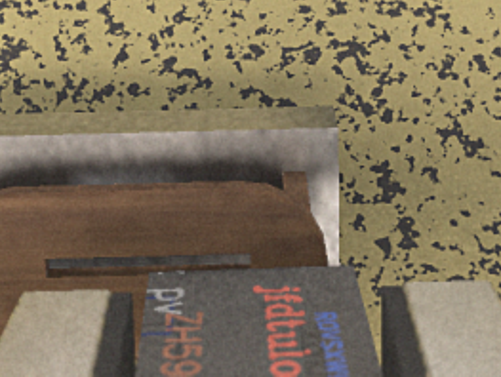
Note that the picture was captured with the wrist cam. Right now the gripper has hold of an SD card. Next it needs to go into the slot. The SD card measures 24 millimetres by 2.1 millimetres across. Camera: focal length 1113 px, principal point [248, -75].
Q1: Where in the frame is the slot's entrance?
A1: [147, 265]
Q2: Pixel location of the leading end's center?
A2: [251, 276]
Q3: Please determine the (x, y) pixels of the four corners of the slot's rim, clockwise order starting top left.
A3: [44, 258], [250, 253], [250, 272], [46, 277]
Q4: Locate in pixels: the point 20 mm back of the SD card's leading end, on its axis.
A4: [257, 367]
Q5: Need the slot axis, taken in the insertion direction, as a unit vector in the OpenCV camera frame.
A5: [-0.01, -0.19, 0.98]
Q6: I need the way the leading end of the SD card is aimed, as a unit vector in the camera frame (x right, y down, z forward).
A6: [-0.03, -0.15, 0.99]
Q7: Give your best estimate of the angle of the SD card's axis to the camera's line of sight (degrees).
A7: 26°
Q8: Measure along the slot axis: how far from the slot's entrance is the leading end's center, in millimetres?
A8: 1.3 mm
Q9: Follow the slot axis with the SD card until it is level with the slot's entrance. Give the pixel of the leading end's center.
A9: [251, 270]
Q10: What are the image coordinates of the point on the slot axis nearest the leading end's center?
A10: [147, 271]
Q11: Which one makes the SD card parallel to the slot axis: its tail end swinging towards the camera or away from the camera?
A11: Away
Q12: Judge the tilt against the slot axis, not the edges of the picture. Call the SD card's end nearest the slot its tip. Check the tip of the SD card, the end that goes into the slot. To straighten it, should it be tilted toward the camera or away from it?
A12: Toward the camera
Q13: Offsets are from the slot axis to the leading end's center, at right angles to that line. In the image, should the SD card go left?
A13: Yes
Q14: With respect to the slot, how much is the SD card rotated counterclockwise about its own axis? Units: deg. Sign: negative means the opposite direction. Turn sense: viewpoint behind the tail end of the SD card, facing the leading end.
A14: 0
